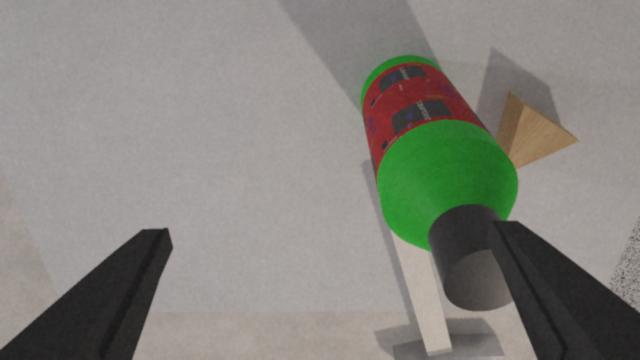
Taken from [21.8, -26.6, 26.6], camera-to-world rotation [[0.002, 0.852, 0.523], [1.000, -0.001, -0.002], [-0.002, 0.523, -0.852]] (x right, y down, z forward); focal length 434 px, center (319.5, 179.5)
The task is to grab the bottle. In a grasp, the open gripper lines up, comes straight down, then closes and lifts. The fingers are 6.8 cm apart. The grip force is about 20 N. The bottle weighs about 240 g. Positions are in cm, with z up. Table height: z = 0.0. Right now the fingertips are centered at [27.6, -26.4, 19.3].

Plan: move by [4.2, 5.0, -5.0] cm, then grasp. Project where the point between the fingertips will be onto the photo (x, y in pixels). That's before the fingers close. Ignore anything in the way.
[462, 238]

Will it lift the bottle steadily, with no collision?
Yes.

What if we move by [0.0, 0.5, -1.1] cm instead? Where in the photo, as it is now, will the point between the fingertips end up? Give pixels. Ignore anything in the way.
[350, 205]

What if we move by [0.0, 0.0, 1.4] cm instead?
[329, 280]

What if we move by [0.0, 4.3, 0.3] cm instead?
[532, 242]

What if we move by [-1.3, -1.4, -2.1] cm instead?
[268, 134]

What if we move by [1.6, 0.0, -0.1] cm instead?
[328, 283]

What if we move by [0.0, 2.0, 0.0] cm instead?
[420, 233]

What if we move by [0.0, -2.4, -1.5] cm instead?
[230, 195]

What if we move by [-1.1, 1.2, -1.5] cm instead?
[378, 155]
